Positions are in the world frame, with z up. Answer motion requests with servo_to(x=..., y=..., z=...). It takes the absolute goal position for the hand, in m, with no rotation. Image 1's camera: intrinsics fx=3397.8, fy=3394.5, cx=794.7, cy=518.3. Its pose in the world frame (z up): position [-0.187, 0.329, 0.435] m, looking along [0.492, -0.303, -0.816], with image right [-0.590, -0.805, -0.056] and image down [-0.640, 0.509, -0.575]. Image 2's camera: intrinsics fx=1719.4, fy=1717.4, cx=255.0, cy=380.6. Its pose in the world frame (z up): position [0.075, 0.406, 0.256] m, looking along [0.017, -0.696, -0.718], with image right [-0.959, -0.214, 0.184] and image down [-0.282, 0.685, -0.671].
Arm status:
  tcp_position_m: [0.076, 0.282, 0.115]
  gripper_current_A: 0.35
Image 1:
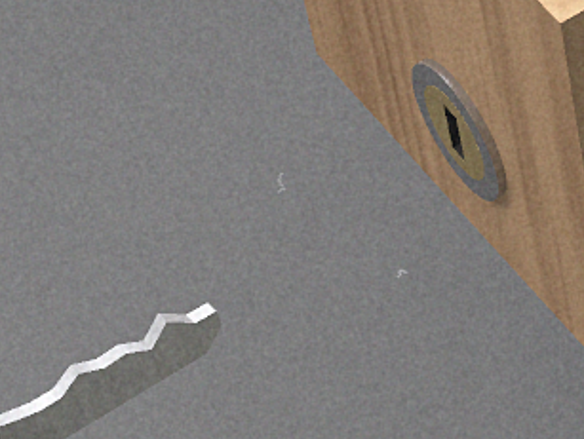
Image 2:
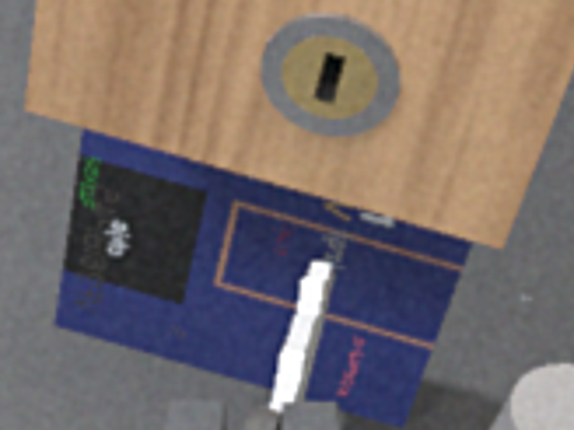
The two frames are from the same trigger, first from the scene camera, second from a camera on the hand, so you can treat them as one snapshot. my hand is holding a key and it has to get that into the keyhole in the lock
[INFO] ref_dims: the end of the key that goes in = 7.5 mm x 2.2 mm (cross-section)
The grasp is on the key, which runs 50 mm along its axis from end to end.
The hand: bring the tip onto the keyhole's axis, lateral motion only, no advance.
servo_to(x=0.082, y=0.282, z=0.115)
